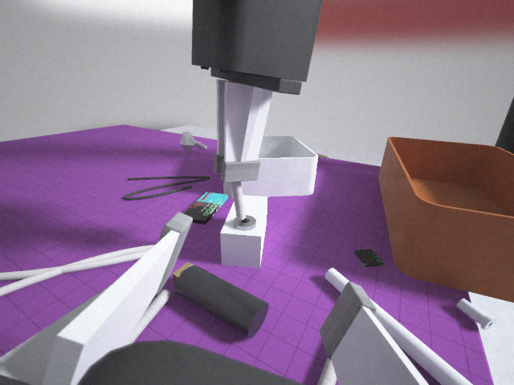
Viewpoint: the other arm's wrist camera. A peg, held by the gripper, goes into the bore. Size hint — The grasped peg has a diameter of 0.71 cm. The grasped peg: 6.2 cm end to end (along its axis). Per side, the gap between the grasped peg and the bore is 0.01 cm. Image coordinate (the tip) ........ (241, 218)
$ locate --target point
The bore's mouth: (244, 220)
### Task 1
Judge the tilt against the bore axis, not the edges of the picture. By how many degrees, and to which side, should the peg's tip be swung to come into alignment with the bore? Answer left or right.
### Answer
7 degrees, left
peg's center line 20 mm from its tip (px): (237, 195)
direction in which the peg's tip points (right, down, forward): [0.11, 0.92, 0.39]
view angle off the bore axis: 59°
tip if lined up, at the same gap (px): (244, 218)
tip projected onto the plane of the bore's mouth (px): (241, 221)
